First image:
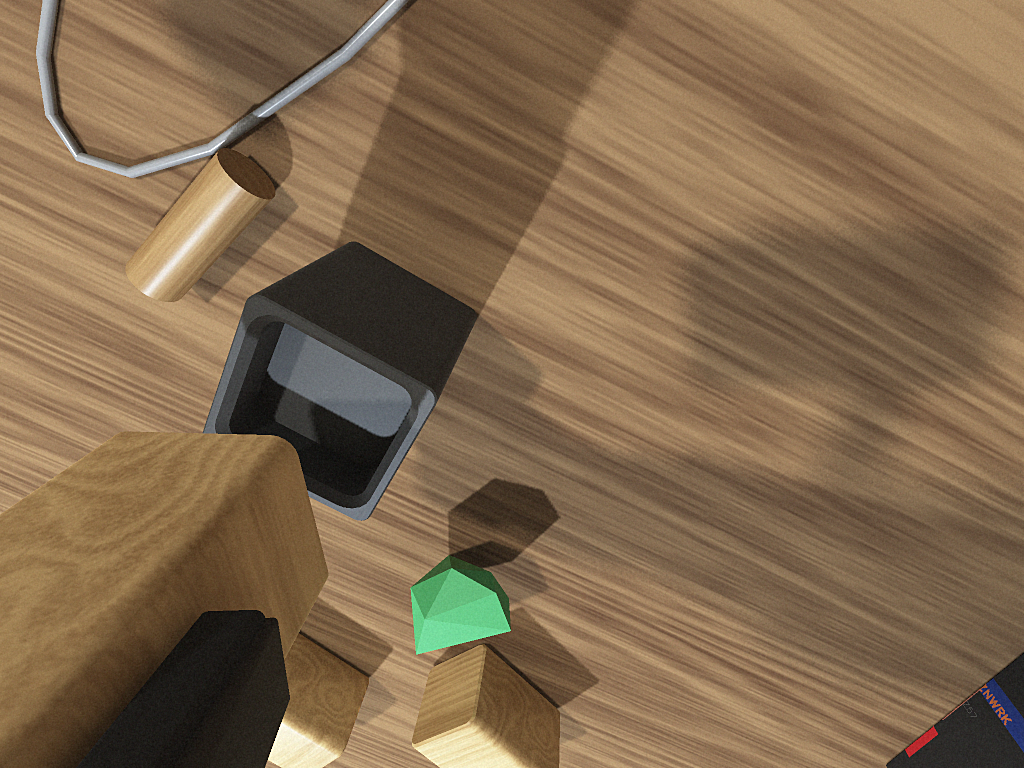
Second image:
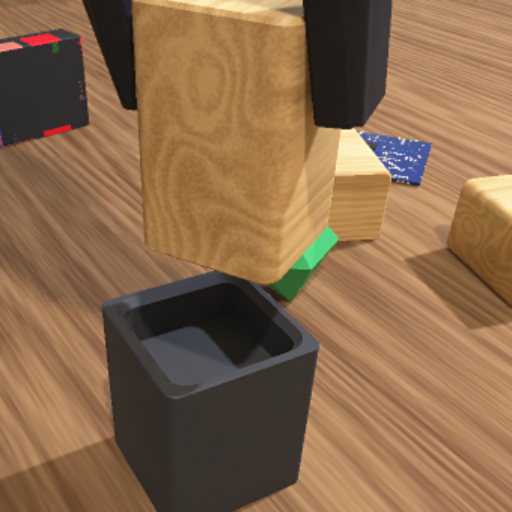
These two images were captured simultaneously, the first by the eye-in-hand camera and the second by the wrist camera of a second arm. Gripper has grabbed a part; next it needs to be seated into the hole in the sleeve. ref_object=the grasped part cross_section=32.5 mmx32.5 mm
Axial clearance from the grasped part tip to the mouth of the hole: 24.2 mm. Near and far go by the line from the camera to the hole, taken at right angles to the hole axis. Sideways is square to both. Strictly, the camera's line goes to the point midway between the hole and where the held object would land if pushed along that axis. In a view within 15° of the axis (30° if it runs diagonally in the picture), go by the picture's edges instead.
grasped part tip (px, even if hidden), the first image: [228, 509]
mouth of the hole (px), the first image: [313, 420]
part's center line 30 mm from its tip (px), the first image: [86, 670]
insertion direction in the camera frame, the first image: [0.12, -0.44, 0.89]
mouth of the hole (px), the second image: [207, 323]
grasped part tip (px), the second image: [238, 235]
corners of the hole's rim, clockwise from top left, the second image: [118, 305], [232, 273], [301, 341], [177, 384]
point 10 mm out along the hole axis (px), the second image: [208, 289]
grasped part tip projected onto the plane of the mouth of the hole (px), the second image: [233, 321]
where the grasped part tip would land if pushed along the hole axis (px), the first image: [293, 435]

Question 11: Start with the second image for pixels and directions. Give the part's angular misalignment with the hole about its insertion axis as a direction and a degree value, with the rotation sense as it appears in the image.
anticlockwise 32 deg

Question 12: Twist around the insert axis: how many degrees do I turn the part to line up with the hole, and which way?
32°, clockwise

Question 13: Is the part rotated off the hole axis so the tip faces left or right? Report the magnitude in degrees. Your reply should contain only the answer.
0 degrees

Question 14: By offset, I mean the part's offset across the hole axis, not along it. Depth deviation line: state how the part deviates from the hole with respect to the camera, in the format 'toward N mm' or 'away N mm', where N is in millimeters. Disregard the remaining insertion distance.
away 1.1 mm

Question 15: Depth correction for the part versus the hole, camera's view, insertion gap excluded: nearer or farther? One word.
nearer

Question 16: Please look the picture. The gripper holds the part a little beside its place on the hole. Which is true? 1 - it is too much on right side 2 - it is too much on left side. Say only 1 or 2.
1

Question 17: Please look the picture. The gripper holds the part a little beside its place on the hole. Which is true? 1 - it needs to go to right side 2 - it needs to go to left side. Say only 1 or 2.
2

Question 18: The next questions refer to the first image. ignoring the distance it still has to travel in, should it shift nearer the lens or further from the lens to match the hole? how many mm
nearer the lens, 6.5 mm
